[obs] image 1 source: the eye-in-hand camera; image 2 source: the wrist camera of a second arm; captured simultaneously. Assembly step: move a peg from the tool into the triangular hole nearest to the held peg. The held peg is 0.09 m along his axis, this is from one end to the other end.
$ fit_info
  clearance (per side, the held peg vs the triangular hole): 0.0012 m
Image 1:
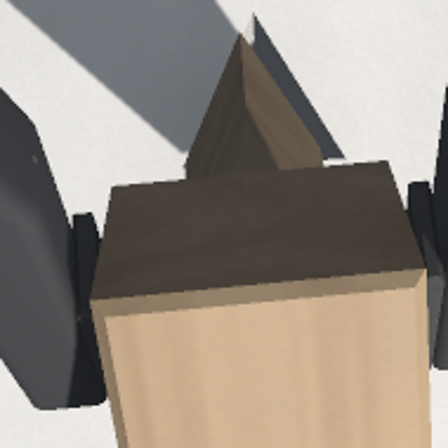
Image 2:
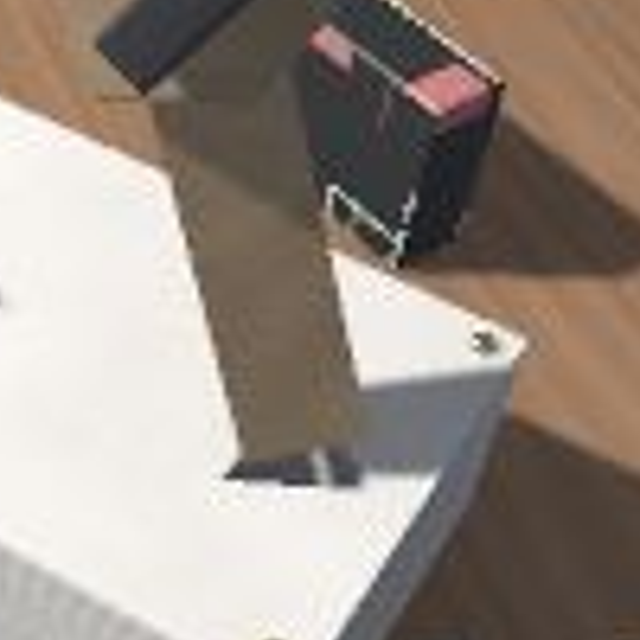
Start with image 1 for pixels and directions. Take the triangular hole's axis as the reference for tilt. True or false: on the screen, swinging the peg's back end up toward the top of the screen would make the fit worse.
False
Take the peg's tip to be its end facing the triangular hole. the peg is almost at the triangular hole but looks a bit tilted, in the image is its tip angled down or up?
its tip is angled up.
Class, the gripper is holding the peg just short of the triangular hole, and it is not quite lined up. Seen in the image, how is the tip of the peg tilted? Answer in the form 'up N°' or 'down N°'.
up 22°
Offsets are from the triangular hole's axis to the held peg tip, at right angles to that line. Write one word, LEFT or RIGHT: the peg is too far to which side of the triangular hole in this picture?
LEFT
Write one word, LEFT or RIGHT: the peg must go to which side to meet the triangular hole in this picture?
RIGHT
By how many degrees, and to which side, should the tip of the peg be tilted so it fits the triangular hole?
2° to the right
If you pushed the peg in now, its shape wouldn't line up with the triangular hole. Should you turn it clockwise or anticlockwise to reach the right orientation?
Turn it clockwise.
